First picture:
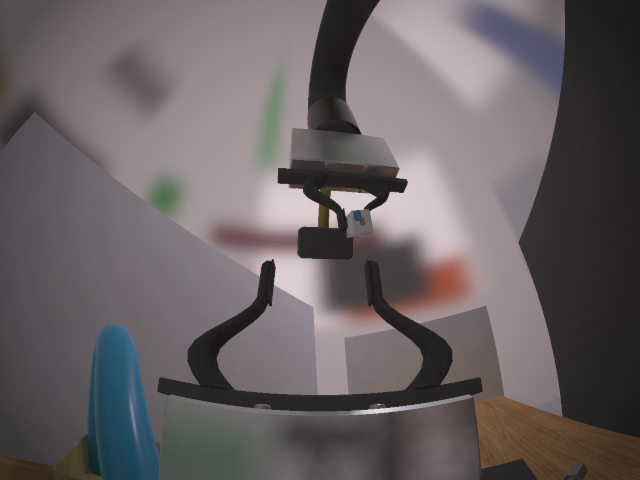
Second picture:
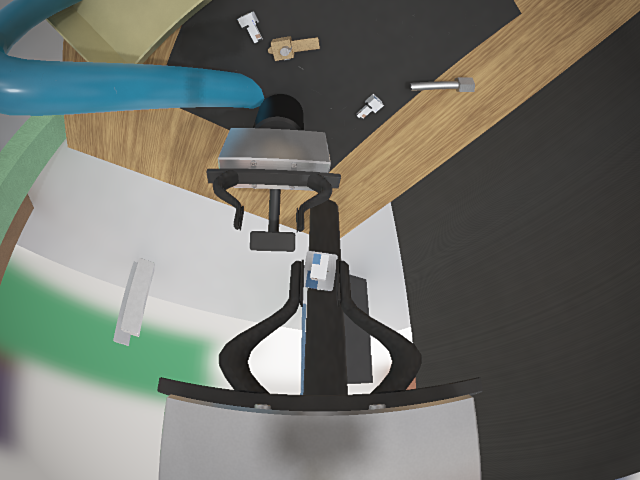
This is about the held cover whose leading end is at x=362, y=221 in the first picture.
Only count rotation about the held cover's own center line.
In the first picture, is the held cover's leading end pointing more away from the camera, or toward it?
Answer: toward
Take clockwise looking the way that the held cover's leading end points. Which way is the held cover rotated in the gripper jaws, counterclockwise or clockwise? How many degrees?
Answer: clockwise, 8°
